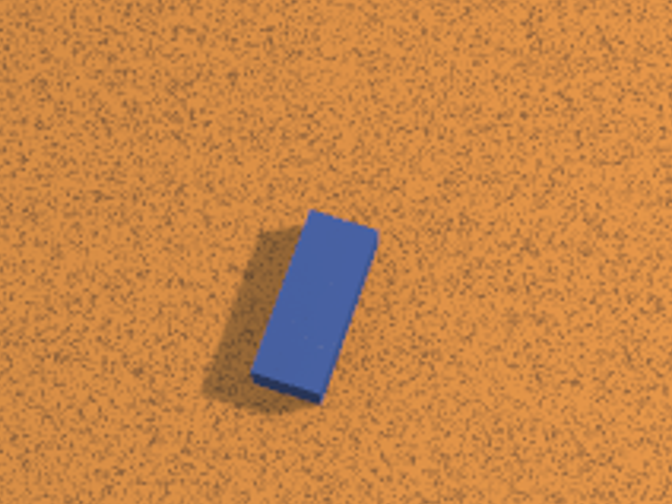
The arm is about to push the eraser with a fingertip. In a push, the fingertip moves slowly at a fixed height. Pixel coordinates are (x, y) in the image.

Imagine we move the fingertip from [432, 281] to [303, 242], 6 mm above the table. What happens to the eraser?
It slides, and turns counterclockwise by about 45° (seen from above).
